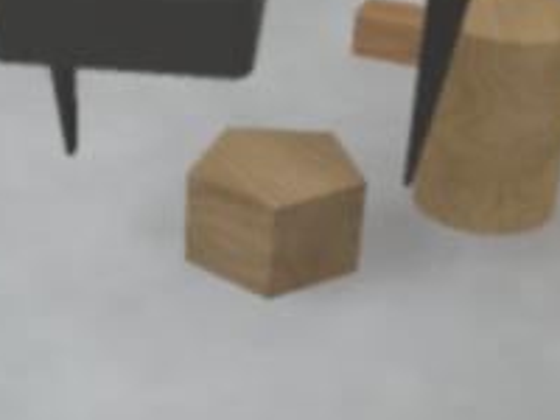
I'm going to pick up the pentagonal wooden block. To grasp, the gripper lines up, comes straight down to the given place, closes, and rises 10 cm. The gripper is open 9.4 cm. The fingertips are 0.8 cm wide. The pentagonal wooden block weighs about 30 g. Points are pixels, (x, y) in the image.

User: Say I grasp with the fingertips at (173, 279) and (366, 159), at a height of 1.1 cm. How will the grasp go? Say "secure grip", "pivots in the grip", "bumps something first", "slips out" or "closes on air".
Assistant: secure grip
